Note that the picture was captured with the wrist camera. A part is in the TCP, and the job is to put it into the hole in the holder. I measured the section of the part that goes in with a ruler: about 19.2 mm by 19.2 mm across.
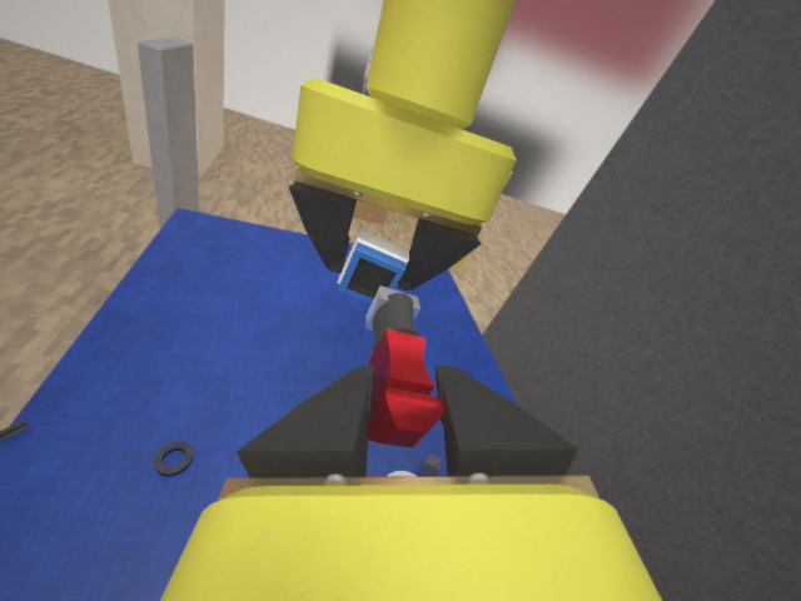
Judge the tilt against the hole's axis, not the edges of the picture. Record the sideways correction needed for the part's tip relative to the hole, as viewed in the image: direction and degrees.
Right, 6°

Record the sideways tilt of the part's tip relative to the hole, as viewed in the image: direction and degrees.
Left, 6°

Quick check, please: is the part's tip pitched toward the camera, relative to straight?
Yes

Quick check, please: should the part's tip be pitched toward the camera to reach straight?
No

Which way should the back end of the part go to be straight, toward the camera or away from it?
Toward the camera, by 4°.

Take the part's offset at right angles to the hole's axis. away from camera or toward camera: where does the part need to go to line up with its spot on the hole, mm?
toward camera, 3.4 mm

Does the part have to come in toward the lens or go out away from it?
in

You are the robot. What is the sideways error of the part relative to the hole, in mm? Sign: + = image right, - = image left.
+11.5 mm

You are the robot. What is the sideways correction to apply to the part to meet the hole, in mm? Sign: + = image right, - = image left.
-11.5 mm

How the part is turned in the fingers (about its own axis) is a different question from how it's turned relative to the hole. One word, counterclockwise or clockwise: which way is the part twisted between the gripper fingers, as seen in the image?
clockwise

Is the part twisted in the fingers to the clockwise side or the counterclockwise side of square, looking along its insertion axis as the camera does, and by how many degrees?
the clockwise side, 24 degrees
